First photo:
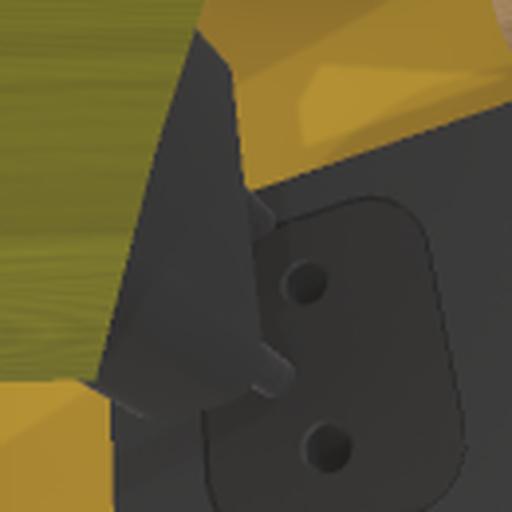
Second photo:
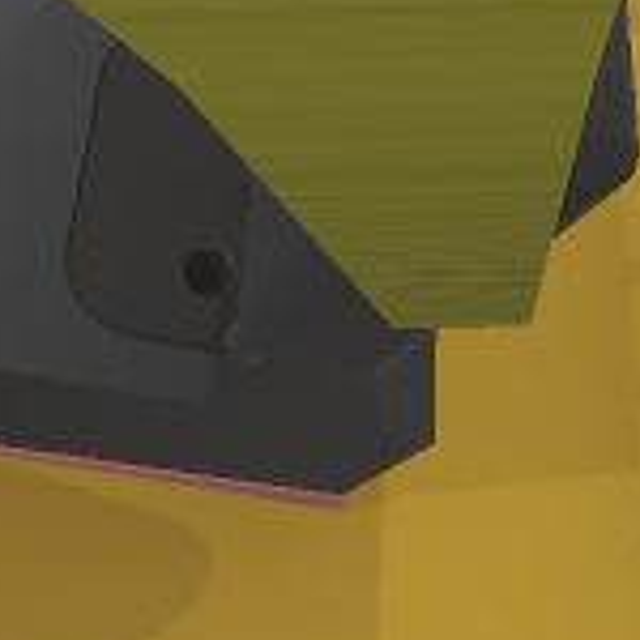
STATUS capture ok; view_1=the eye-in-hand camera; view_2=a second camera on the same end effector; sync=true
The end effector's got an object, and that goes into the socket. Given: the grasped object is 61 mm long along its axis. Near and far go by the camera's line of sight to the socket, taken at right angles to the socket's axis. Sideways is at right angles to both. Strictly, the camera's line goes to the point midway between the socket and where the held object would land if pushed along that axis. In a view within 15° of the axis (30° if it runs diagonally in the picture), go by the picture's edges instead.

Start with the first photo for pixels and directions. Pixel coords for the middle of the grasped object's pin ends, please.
(268, 299)
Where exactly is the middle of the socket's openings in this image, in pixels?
(315, 361)
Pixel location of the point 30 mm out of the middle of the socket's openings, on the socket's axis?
(170, 254)
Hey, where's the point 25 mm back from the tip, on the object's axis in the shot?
(159, 206)
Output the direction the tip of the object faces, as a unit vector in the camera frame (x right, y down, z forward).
[0.54, 0.45, 0.72]
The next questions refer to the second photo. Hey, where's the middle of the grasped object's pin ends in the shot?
(253, 258)
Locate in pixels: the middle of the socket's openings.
(220, 189)
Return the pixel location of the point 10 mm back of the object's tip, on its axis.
(288, 218)
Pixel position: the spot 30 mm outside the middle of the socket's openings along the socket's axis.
(341, 51)
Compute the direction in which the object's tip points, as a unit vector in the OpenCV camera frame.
[-0.49, 0.49, 0.72]
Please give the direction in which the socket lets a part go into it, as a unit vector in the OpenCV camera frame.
[-0.53, 0.47, 0.71]
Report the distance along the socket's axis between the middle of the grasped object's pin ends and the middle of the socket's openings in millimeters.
1.7 mm
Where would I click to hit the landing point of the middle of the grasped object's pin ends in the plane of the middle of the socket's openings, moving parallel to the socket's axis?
(247, 264)
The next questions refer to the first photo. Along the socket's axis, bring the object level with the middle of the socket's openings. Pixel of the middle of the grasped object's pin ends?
(275, 305)
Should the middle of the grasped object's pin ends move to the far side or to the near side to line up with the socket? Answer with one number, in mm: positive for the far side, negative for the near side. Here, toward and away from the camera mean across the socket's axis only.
-8.4
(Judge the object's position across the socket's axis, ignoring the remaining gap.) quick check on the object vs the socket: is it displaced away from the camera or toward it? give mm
away from the camera, 8.4 mm
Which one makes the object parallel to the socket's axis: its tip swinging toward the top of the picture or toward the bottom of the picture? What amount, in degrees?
Up, 1°
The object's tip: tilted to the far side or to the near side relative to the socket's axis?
Far side
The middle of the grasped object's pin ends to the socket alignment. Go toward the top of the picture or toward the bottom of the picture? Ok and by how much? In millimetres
Down, 2.3 mm
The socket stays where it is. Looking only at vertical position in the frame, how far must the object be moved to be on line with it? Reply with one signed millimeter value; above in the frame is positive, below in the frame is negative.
-2.3 mm
